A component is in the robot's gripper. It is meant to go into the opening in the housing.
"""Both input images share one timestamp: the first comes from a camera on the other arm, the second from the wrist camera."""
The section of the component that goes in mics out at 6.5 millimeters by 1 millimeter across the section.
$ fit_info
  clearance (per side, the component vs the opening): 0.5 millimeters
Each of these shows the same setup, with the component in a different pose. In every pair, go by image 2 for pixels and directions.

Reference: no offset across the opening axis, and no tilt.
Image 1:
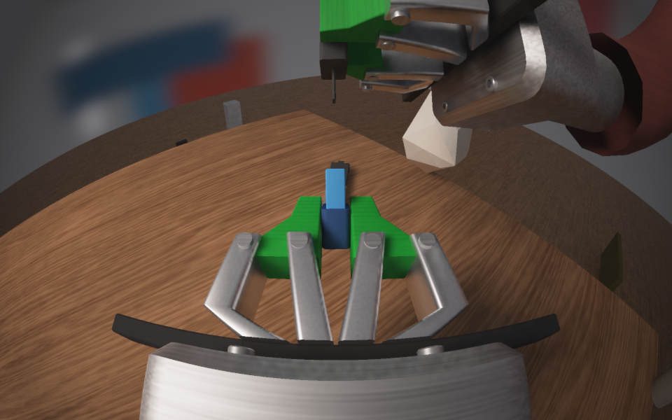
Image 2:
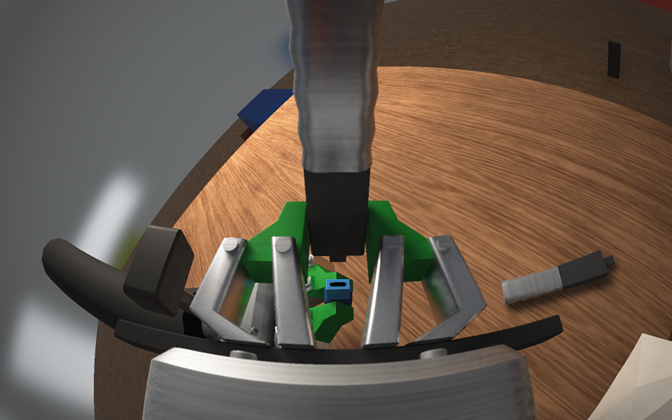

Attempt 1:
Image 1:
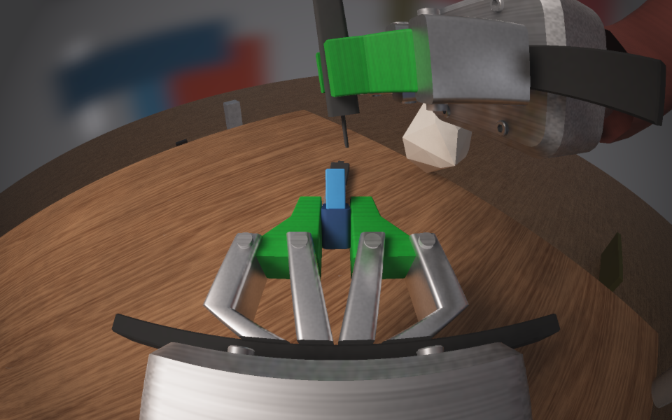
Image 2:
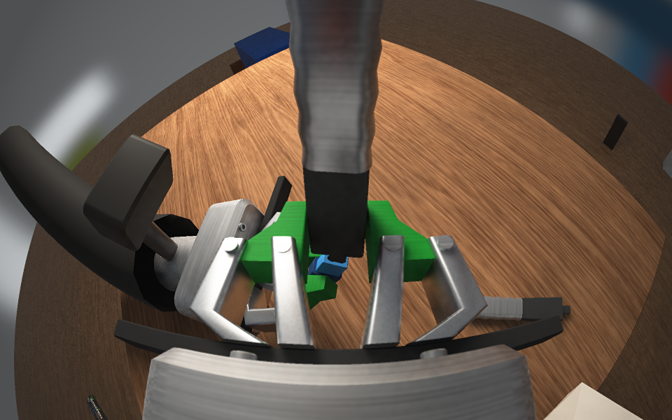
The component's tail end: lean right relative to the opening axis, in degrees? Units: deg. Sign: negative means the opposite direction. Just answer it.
-18
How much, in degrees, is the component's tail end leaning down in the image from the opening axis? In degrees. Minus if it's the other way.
-10
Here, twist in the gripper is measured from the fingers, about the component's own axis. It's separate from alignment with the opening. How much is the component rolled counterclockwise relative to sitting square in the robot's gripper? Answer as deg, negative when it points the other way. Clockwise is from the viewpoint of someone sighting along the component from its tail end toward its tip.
-7
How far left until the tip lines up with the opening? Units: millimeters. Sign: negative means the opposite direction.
-1.6
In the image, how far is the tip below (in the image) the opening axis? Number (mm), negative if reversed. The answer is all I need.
+3.5

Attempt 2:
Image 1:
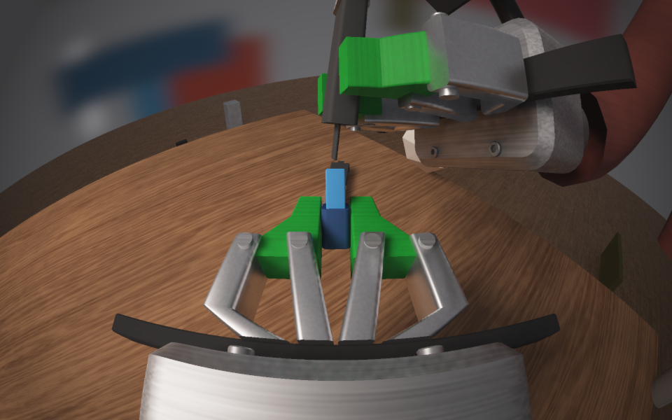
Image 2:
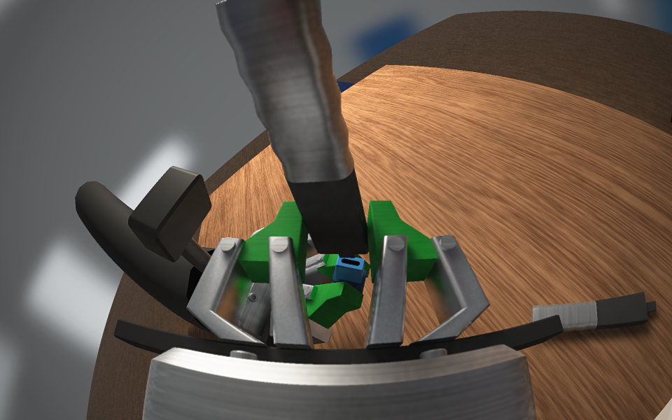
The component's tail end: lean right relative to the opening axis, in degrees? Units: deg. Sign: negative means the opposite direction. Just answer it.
-9
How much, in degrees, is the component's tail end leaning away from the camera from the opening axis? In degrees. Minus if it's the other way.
-5
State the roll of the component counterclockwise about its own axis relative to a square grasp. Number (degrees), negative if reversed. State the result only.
-6
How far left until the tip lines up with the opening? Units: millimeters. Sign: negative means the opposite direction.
-1.4
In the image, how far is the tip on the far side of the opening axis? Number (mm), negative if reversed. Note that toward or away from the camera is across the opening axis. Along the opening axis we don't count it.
+0.6
